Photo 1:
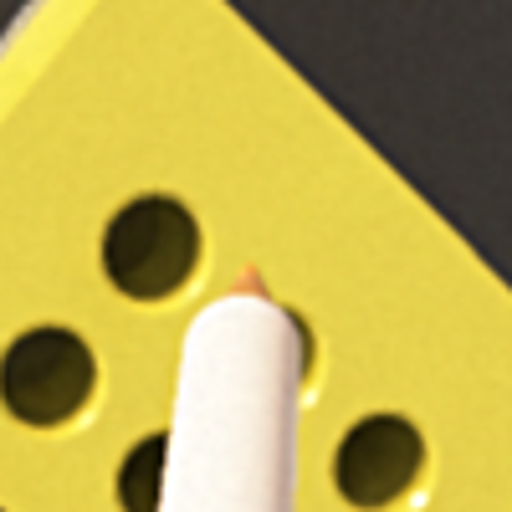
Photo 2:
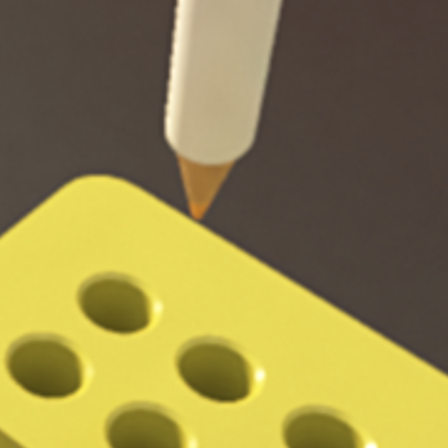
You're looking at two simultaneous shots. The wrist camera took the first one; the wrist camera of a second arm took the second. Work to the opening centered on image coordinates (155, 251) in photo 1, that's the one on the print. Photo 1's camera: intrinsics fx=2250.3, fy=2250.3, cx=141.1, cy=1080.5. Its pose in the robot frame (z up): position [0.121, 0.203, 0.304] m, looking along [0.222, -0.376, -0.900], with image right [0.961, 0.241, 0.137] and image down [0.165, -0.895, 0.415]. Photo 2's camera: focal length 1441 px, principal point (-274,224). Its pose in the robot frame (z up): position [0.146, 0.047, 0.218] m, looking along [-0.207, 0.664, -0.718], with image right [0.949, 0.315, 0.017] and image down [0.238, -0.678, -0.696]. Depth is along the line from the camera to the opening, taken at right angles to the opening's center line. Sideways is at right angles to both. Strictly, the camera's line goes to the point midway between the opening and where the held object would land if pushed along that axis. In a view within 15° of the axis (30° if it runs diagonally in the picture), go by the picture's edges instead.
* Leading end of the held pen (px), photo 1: (250,268)
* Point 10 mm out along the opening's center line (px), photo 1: (169,260)
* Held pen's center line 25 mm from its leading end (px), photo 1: (241,371)
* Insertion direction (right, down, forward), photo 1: [-0.14, -0.41, 0.90]
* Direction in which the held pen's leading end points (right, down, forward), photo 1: [0.07, -0.63, 0.77]
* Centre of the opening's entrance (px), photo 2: (118,302)
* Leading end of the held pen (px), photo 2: (197,215)
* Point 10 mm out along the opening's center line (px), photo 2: (134,255)
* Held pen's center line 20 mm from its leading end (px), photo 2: (209,134)
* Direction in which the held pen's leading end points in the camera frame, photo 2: [0.20, 0.49, 0.85]
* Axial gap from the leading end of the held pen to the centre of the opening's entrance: 18.4 mm
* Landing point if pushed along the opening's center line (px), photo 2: (164,306)
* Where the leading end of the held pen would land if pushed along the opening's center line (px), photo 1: (218,252)

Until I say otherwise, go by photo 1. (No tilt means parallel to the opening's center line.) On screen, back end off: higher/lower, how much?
Lower, 15°

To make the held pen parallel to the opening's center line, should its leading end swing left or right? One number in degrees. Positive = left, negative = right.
12

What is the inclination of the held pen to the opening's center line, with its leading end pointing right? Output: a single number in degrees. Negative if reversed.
12

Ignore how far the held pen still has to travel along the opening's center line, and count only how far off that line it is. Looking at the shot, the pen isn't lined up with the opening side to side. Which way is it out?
Right

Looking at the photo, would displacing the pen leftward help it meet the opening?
Yes
